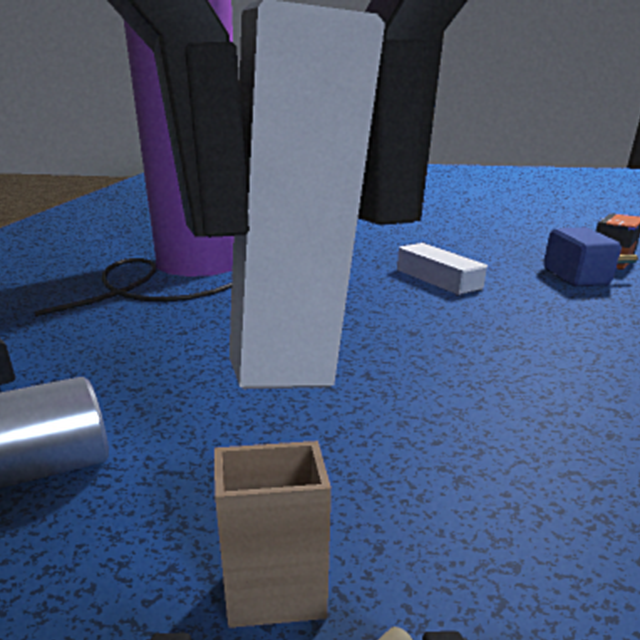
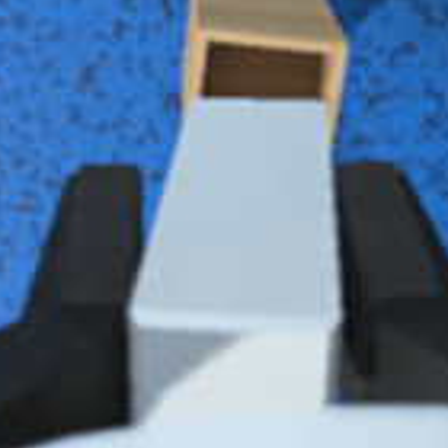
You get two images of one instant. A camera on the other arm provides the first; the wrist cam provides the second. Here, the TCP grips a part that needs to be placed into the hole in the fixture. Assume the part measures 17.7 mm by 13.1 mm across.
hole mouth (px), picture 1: [269, 467]
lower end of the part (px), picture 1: [279, 375]
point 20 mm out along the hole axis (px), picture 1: [266, 380]
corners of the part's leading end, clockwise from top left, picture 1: [234, 364], [311, 363], [326, 387], [244, 389]
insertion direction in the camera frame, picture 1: [0.01, 0.82, 0.57]
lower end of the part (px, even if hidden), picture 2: [257, 143]
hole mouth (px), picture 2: [264, 93]
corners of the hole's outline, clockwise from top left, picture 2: [206, 39], [335, 53], [320, 145], [194, 132]
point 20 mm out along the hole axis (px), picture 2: [275, 143]
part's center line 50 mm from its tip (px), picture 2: [236, 344]
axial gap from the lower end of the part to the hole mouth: 20.9 mm
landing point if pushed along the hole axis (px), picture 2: [248, 91]
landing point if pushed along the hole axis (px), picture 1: [282, 466]
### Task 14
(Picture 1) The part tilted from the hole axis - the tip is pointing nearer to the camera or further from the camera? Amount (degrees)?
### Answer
nearer, 0.7°
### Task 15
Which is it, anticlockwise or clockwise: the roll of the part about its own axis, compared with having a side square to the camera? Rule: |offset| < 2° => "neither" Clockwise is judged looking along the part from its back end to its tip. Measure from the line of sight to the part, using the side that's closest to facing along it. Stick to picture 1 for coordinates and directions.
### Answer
anticlockwise
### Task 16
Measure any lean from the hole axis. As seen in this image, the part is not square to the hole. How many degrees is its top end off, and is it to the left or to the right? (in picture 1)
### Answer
5.9 degrees, to the right
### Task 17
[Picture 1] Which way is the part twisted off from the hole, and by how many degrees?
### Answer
Counterclockwise, 6.7°
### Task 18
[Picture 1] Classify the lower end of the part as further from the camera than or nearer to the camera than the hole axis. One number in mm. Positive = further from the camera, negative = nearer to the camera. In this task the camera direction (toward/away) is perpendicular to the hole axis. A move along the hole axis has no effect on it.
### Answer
0.1
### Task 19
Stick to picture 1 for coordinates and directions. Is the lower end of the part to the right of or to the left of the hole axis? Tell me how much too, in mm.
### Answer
right, 2.6 mm
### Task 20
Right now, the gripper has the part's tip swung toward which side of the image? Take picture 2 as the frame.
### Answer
Right
